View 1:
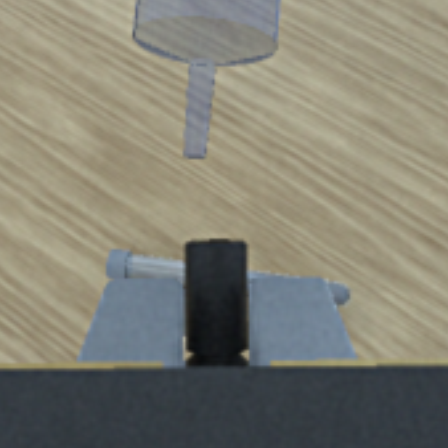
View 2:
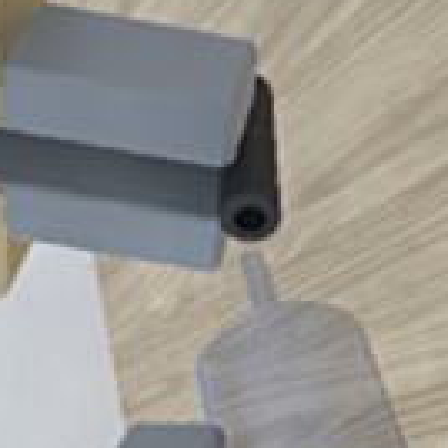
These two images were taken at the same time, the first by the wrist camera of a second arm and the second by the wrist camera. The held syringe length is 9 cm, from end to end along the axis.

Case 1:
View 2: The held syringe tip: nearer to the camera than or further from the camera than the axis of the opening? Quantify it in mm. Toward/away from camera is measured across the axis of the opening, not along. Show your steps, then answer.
View 2: tip at (252, 259), opening at (250, 219)
View 1: tip at (194, 157), opening at (215, 241)
Let g be the gap along the axis, d the offset away from view 2's camera, and s the offset to the right in view 2
s ≈ 0.1 mm
In view 2 it looks 5.2 mm out along the axis: 0.62 g + 0.78 d = 5.2
In view 1 it looks 11.9 mm out along the axis: 1.0 g + 0.01 d + 0.08 s = 11.9
Solving: g = 11.9 mm, d = -2.8 mm
So: nearer, 2.8 mm
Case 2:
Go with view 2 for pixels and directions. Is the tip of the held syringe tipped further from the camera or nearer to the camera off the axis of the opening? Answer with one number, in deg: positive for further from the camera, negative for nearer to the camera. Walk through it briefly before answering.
Tip at (252, 259)
20 mm back along its center line: (287, 379)
If it were straight, that would be at (256, 370)
The difference has a component of 13.9 px further from the camera
At about 5.91 px/mm, that's 13.9 / 5.91 = 2.4 mm
Its rear end leans asin(2.4 / 20) = 7° that way, so its tip points nearer to the camera
So: -7
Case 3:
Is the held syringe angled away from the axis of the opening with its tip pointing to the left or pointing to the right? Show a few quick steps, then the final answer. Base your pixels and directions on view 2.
Tip at (252, 259)
20 mm back along its center line: (287, 379)
If it were straight, that would be at (256, 370)
The difference has a component of 31.2 px to the right
At about 8.5 px/mm, that's 31.2 / 8.5 = 3.7 mm
Its rear end leans asin(3.7 / 20) = 11° that way, so its tip points to the left
So: left
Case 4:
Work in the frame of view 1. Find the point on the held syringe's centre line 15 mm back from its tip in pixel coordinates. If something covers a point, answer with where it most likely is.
(203, 56)
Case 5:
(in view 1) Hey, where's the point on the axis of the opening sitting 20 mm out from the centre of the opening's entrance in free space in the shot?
(214, 100)
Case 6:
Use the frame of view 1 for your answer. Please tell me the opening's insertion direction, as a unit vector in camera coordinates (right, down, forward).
[0.01, 1.00, -0.03]
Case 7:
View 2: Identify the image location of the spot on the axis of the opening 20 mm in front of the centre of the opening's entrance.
(254, 317)
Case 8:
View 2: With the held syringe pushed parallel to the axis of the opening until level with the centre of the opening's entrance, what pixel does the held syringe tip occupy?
(250, 203)
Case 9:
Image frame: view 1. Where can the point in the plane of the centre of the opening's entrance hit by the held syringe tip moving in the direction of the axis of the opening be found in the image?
(195, 241)
